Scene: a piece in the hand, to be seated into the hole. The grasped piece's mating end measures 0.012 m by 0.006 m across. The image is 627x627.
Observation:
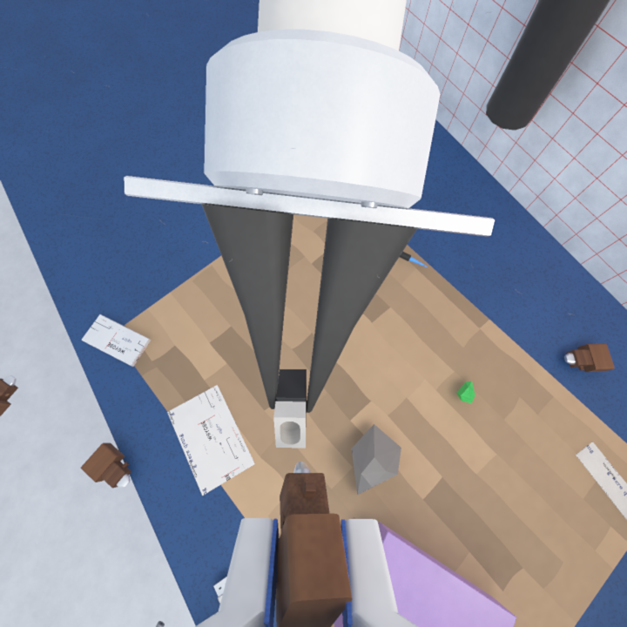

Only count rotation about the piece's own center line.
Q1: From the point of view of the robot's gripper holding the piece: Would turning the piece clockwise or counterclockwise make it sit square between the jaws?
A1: Counterclockwise

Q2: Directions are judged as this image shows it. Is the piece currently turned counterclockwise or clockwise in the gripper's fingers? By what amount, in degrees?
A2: Clockwise, 10.8 degrees
